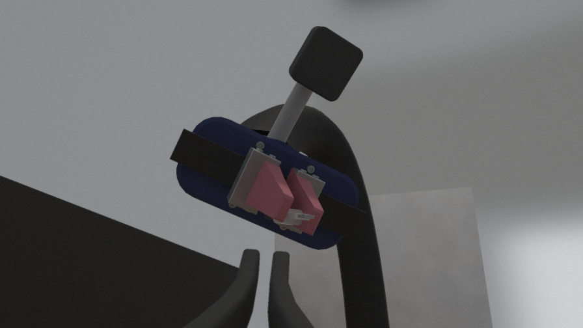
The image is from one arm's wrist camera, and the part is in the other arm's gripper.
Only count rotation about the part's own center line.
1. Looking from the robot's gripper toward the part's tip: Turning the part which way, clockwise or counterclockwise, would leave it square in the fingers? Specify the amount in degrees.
16° counterclockwise
